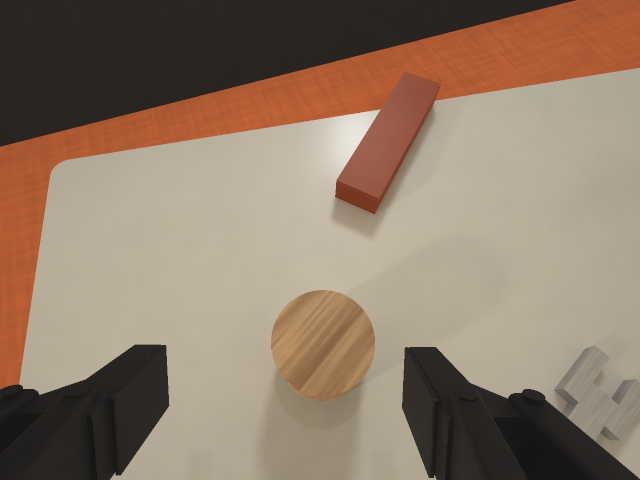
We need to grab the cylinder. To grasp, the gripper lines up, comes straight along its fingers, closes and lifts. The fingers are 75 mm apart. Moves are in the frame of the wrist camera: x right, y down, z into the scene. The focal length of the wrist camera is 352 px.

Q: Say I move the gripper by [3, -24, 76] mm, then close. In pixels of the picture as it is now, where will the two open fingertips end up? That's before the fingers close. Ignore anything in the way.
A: [234, 276] and [374, 277]

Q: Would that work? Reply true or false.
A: false

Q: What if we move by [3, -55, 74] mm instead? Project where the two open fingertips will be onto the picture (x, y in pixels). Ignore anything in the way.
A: [234, 217] and [376, 218]

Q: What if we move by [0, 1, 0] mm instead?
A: [168, 378] and [403, 380]

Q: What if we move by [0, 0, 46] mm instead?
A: [212, 336] and [378, 337]

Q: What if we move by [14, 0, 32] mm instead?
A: [235, 345] and [418, 347]
